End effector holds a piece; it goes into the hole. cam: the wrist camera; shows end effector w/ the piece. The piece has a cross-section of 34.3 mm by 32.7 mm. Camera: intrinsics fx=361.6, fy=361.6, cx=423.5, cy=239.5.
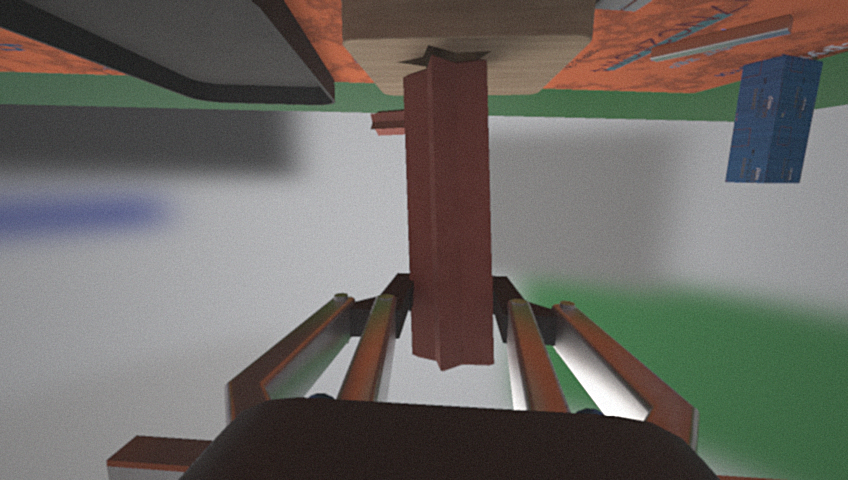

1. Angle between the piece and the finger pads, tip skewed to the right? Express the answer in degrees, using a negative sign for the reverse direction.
-3.0
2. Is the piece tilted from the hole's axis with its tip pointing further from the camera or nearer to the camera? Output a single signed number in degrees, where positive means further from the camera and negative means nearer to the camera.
7.9
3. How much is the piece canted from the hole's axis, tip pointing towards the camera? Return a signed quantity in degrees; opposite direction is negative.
-7.9
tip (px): (447, 71)
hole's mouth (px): (447, 61)
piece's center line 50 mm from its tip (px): (451, 197)
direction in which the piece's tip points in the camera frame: [-0.03, -1.00, -0.04]
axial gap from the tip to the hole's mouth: 4.0 mm
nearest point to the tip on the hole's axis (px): (446, 72)
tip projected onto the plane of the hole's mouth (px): (447, 60)
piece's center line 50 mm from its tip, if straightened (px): (445, 197)
